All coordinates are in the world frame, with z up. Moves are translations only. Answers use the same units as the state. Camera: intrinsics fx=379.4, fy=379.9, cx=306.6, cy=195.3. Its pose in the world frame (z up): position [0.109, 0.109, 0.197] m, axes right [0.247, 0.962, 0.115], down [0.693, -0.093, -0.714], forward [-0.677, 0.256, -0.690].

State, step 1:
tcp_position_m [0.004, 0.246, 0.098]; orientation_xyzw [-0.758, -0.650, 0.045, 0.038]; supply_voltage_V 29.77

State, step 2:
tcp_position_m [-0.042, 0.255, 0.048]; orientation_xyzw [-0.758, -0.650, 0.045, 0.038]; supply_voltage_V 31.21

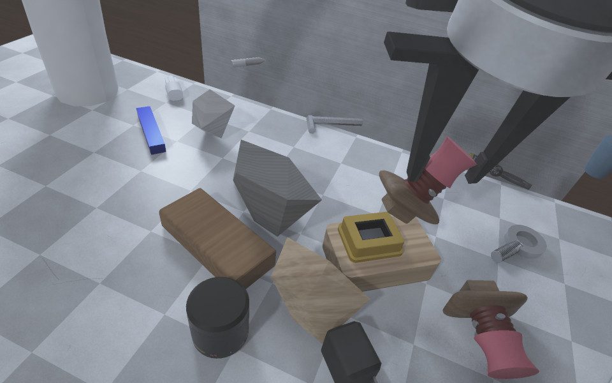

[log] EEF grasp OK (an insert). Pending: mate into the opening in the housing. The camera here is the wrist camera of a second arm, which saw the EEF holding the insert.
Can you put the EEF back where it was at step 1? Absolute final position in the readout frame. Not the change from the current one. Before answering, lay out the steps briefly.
Now at [-0.042, 0.255, 0.048]
Move by [0.046, -0.009, 0.050]
x: -0.042 + 0.046 = 0.004
y: 0.255 - 0.009 = 0.246
z: 0.048 + 0.050 = 0.098
Answer: [0.004, 0.246, 0.098]
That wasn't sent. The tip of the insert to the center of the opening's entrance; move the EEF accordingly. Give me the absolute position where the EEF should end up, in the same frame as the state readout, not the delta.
[-0.039, 0.242, 0.036]
